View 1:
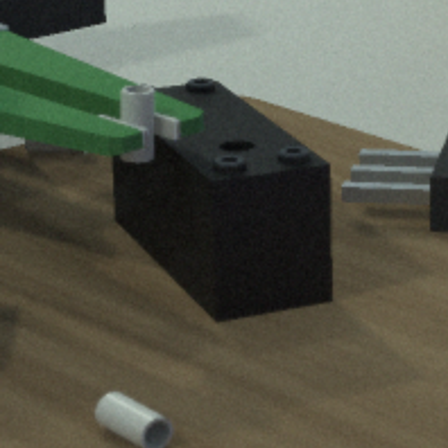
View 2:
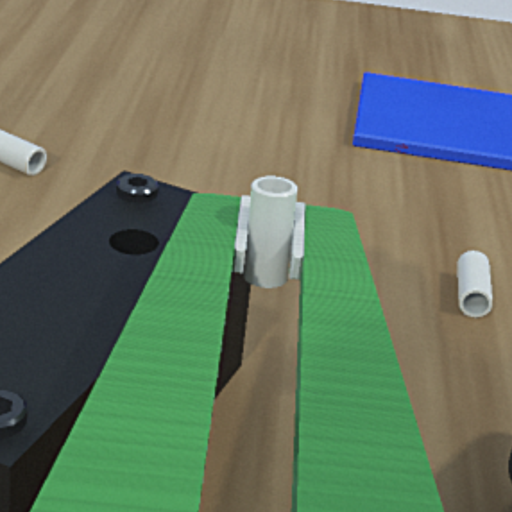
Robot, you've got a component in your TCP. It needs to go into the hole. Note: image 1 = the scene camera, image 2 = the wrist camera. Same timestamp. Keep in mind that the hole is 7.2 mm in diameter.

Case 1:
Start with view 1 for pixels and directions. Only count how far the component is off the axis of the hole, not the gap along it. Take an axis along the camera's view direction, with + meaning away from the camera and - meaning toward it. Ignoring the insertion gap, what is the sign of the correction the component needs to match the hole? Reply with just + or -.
+
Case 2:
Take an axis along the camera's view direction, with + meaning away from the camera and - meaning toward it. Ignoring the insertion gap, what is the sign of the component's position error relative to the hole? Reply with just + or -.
-
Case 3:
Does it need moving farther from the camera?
Yes.
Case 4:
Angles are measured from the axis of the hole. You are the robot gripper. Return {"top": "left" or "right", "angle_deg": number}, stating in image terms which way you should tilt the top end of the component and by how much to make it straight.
{"top": "left", "angle_deg": 3}
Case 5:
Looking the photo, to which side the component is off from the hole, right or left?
Left
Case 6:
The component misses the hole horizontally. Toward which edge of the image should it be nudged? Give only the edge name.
right
